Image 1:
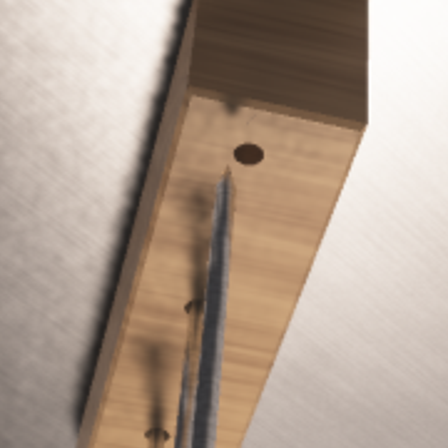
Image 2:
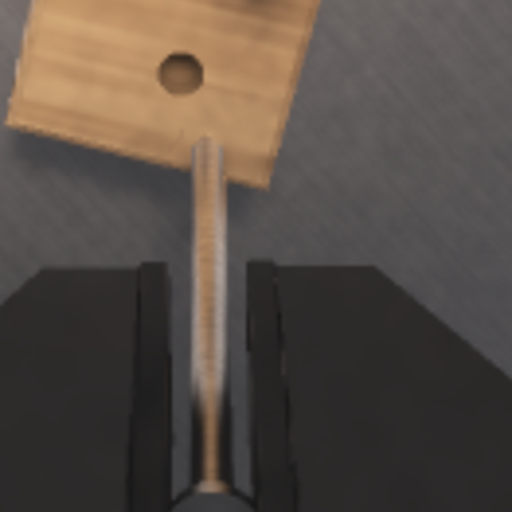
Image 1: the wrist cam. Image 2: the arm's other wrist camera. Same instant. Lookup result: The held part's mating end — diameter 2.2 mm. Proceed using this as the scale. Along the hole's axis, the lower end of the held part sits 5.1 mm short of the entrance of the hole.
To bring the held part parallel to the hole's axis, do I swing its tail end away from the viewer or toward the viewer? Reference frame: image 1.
Toward
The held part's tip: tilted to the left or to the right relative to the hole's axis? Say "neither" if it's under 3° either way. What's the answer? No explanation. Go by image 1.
neither
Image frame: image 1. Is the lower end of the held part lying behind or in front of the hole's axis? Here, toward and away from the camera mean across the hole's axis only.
In front
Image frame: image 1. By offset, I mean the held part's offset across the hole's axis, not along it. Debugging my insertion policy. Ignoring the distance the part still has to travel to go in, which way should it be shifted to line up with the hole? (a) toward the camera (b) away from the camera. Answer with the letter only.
b
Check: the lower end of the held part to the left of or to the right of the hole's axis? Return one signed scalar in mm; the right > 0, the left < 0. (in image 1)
-2
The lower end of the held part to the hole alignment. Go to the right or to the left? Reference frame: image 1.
Right
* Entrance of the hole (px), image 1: x=248, y=154
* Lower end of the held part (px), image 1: x=227, y=167
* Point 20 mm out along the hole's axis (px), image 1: x=236, y=291
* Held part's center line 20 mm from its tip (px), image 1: x=214, y=315
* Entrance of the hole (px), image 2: x=180, y=74
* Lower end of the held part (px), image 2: x=206, y=137
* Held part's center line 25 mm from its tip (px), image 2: x=208, y=267
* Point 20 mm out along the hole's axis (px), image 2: x=180, y=177
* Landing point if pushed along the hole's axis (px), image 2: x=206, y=112
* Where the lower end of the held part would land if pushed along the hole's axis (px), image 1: x=230, y=134
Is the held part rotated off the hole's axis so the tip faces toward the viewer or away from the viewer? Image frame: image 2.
Away
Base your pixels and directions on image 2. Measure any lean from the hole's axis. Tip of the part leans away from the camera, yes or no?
Yes
